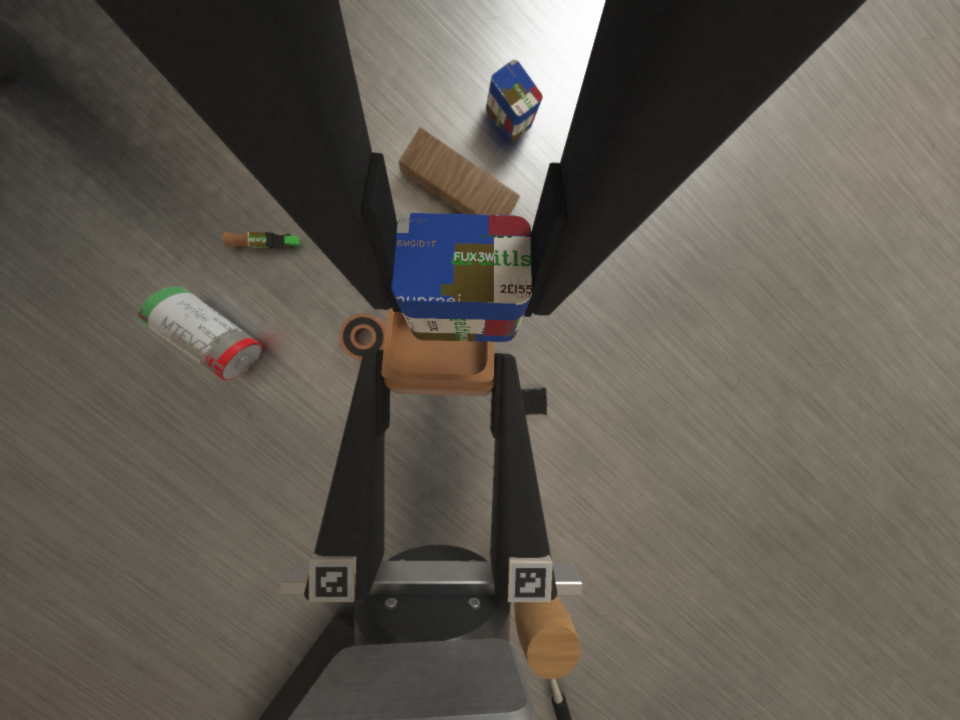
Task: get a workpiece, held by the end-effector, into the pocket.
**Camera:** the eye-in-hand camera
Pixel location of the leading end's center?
(464, 305)
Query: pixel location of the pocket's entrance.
(439, 338)
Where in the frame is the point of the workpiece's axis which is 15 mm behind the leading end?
(464, 283)
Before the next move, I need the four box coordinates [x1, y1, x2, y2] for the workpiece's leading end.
[410, 270, 517, 342]
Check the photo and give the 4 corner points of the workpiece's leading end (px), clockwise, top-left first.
(415, 270), (516, 272), (517, 342), (410, 340)
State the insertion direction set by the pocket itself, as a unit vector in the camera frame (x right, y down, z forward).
[-0.05, 0.26, 0.96]
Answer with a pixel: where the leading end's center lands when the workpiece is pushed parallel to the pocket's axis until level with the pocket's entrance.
(463, 333)
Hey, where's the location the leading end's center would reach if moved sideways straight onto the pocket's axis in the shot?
(435, 311)
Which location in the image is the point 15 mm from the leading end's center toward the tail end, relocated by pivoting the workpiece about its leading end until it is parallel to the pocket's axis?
(465, 282)
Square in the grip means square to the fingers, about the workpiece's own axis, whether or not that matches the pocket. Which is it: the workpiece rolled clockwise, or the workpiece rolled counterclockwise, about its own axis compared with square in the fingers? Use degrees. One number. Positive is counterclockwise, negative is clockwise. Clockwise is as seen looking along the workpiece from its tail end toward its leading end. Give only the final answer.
0
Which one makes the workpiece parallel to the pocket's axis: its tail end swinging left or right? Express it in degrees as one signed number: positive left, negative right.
-2
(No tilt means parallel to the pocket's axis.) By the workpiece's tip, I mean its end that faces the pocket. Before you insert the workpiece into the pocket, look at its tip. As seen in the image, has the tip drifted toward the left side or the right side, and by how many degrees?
The right side, 2 degrees
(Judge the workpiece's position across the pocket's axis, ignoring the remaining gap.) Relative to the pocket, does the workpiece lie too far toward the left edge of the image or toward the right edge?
It lies too far toward the right edge.
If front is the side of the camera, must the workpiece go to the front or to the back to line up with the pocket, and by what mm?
To the front, 1.5 mm.
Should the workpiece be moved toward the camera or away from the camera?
toward the camera
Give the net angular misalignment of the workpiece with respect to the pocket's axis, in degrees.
2
